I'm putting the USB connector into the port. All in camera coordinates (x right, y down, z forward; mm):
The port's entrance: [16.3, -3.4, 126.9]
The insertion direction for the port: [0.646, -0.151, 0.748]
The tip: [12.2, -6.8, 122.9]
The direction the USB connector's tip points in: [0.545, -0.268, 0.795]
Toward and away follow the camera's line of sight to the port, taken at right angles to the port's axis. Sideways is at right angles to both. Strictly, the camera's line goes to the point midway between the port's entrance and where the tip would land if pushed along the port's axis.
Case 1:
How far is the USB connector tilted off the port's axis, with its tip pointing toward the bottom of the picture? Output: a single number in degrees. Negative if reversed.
-8
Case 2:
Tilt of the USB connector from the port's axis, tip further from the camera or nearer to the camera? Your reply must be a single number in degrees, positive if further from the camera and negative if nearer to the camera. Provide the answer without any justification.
5
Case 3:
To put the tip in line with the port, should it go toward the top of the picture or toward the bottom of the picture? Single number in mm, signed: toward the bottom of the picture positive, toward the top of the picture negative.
4.3
